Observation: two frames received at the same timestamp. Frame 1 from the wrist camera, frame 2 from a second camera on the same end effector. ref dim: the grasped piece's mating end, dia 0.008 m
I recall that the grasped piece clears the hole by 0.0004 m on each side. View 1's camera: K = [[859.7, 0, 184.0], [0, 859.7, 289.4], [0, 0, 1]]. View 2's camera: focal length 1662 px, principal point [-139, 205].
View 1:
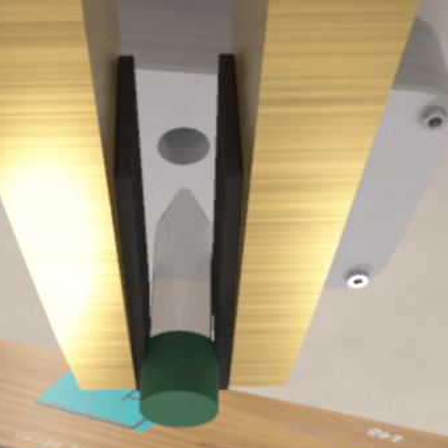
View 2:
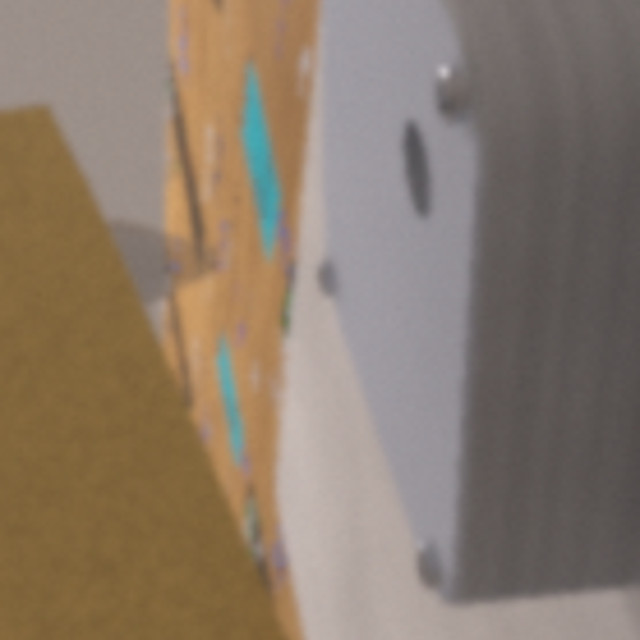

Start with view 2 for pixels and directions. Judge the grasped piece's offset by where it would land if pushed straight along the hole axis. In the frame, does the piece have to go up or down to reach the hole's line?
It has to go up in the frame.

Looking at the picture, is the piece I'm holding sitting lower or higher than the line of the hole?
lower

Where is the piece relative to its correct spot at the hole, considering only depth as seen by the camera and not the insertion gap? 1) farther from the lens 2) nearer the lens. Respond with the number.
2
